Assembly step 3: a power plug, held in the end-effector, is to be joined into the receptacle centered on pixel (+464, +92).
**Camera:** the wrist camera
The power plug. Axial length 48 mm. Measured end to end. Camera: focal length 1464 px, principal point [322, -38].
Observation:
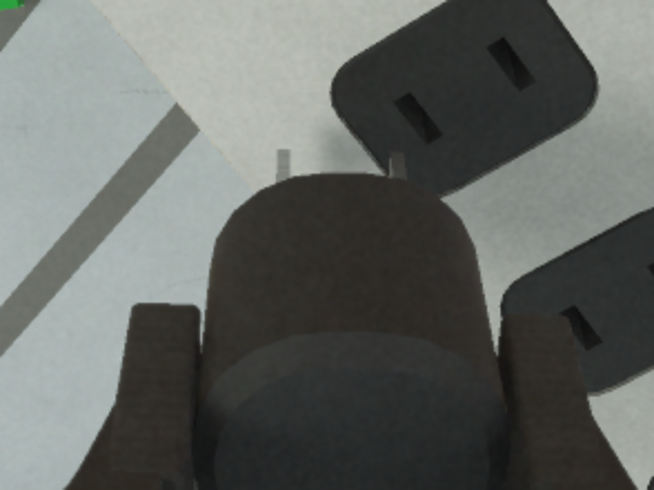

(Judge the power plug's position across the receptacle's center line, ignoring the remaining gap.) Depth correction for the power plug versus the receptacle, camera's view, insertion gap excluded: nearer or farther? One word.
nearer
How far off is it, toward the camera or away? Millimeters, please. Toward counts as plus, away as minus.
-4.8 mm
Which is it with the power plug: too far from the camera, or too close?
Too far from the camera, 4.8 mm.
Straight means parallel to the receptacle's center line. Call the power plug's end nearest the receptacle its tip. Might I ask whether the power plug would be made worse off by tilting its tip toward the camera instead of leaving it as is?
No
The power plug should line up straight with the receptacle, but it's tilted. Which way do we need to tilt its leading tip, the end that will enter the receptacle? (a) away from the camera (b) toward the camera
b
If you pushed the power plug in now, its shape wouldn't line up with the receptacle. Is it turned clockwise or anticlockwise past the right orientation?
It's turned clockwise past it.
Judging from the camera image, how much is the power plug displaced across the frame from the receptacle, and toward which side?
15.2 mm toward the left
